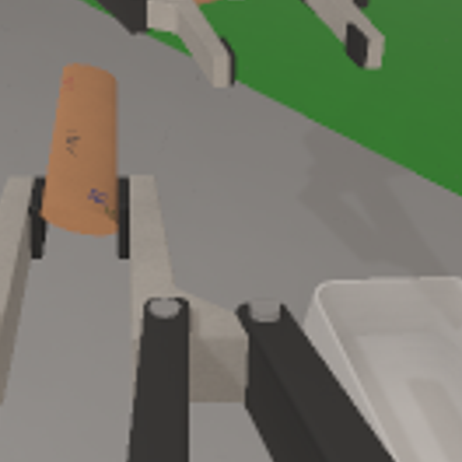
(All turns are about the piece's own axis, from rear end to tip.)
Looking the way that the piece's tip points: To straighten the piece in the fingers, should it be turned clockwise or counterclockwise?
Counterclockwise
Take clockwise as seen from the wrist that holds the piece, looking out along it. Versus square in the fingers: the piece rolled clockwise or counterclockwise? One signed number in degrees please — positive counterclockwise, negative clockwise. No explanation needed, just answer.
-16
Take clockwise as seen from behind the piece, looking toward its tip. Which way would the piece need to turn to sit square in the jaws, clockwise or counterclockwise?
Counterclockwise
